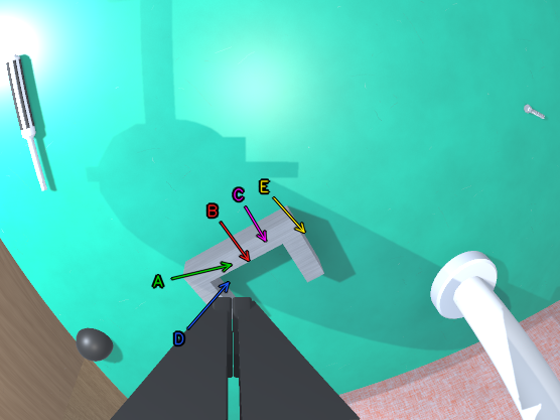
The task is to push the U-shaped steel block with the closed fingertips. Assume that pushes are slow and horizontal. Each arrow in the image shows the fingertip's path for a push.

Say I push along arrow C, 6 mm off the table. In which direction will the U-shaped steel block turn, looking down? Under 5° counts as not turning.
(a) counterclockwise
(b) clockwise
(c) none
b
